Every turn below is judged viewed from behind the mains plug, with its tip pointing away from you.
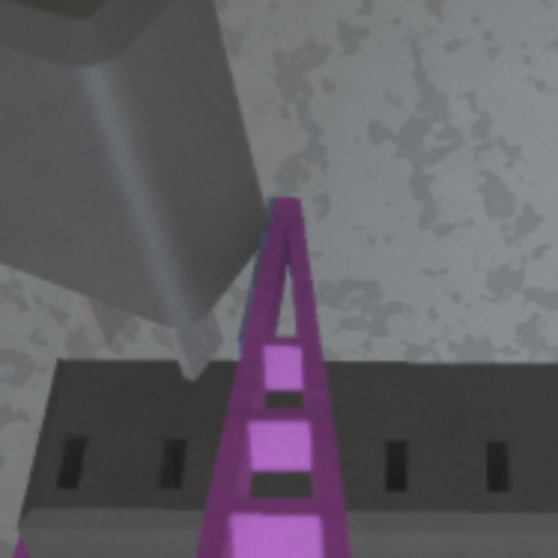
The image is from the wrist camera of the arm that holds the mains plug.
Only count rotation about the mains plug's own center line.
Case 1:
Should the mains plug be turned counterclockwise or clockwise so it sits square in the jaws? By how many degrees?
27° counterclockwise
